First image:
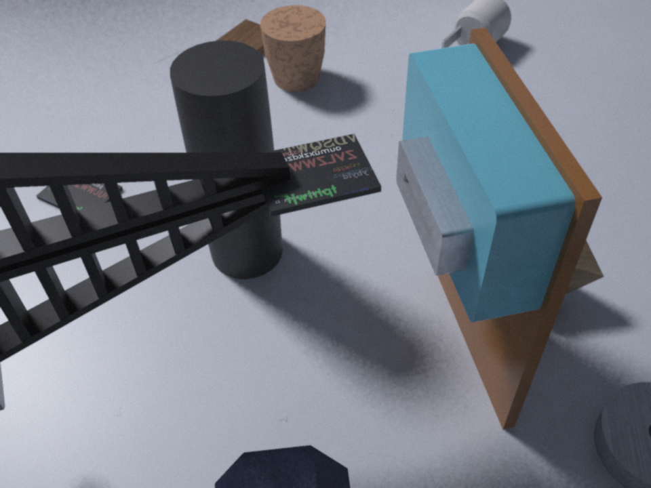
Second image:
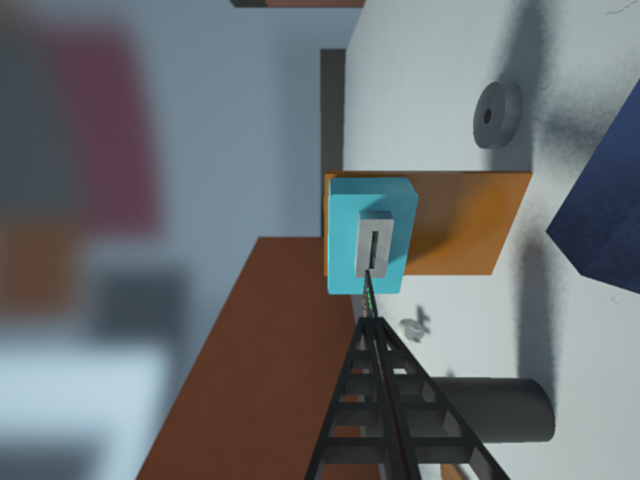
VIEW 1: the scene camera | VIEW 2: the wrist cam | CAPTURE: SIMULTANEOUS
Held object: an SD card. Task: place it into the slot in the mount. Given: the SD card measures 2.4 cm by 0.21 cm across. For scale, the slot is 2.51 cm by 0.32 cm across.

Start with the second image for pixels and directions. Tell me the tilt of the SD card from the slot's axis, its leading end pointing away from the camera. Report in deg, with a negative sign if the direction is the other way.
+4
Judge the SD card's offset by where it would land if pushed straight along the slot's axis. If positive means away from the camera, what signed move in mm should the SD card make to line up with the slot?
-15.7 mm
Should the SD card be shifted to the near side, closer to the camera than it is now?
Yes
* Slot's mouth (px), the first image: x=417, y=206
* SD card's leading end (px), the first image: x=367, y=161
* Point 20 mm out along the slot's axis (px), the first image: x=348, y=218
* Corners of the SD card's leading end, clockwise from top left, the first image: x=354, y=133, x=381, y=186, x=381, y=191, x=354, y=138
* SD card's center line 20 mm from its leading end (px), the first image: x=301, y=176
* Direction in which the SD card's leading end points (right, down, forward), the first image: [0.96, -0.23, 0.18]
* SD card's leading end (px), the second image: x=365, y=287
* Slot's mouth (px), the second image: x=373, y=250
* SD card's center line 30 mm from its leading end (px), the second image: x=372, y=329
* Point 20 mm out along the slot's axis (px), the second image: x=379, y=275
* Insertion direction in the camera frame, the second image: [0.00, -0.58, 0.81]
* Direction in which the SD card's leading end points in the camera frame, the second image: [0.01, -0.52, 0.85]
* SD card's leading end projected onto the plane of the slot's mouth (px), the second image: x=363, y=274
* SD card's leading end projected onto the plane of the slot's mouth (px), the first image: x=400, y=156
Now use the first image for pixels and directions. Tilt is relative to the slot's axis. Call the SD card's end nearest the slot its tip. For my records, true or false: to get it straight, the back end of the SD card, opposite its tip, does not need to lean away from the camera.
False
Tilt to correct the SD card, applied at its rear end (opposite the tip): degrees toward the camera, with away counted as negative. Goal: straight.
-3°
